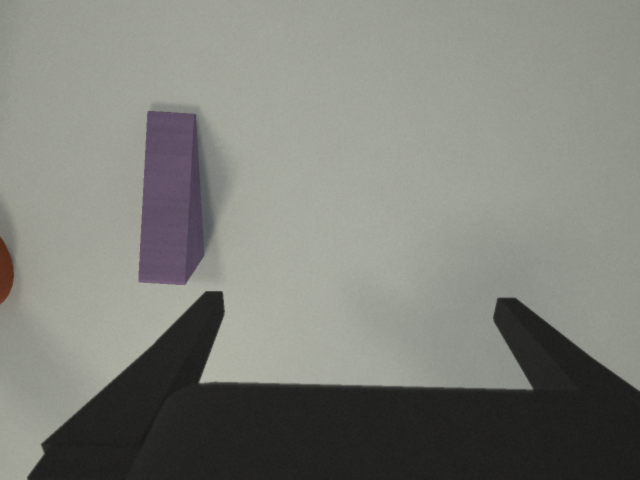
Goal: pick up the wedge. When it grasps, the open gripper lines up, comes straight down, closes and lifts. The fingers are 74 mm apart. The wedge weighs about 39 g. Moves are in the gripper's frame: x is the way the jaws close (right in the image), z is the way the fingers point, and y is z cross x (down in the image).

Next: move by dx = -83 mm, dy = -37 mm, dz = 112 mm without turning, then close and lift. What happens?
The fingers miss it, and close on air.
